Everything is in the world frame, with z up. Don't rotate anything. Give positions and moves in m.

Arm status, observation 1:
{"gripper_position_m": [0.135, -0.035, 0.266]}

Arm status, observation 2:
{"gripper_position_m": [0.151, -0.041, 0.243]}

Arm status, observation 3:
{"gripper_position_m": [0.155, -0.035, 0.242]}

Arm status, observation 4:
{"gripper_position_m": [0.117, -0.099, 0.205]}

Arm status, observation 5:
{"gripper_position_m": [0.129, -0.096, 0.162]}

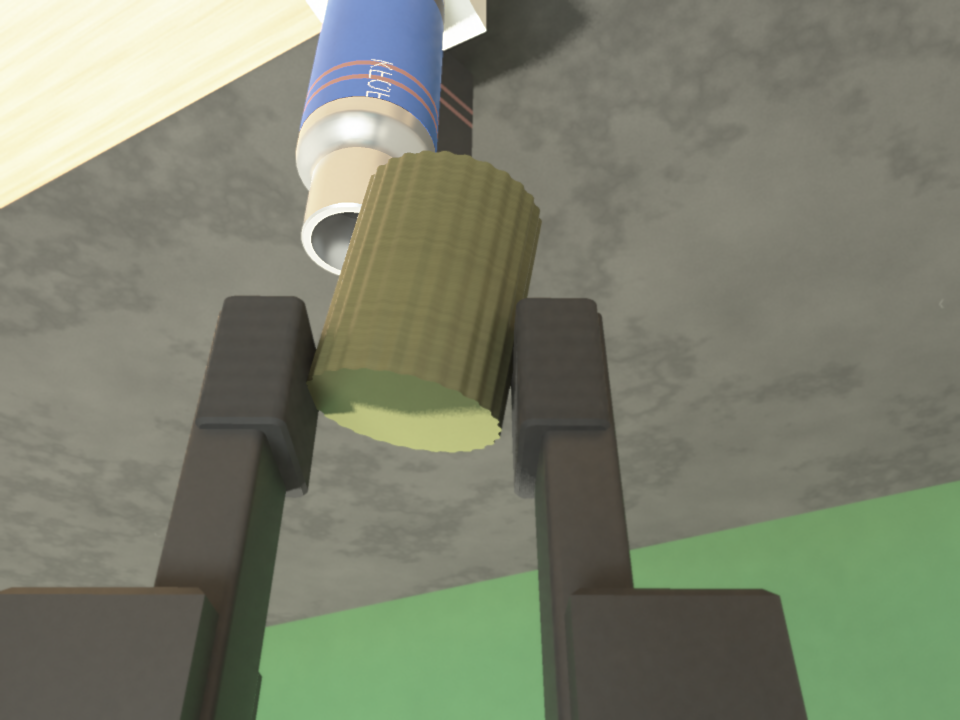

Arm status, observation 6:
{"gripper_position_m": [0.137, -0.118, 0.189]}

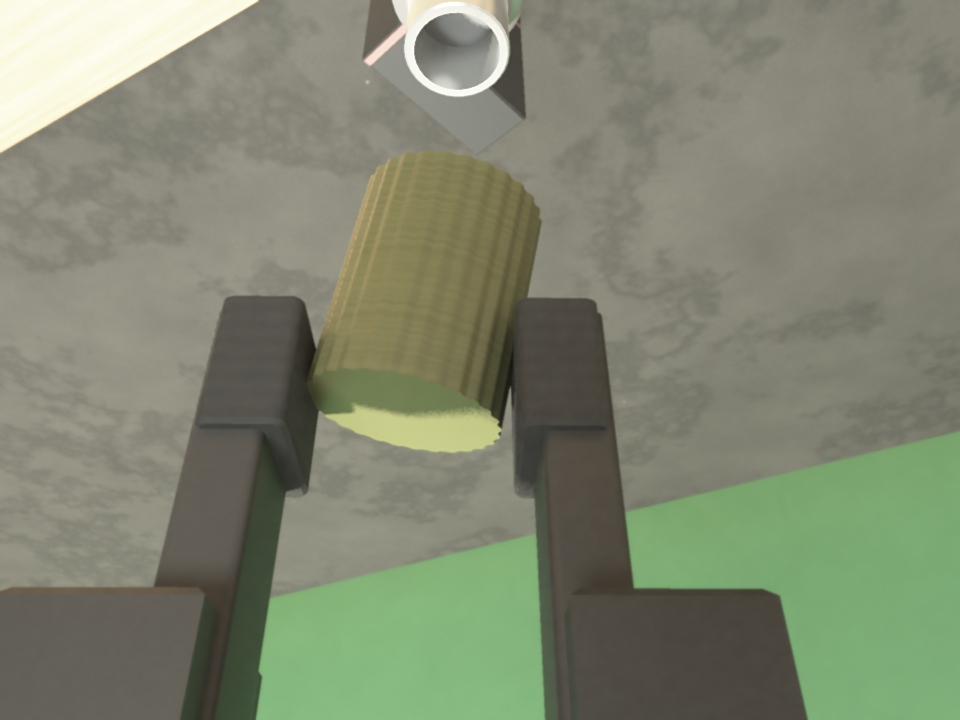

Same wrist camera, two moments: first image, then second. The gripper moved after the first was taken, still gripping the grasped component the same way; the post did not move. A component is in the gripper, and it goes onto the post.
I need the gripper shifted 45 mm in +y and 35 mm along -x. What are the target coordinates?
[0.102, -0.073, 0.189]
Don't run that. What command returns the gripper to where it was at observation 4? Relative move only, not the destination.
[-0.020, 0.019, 0.016]
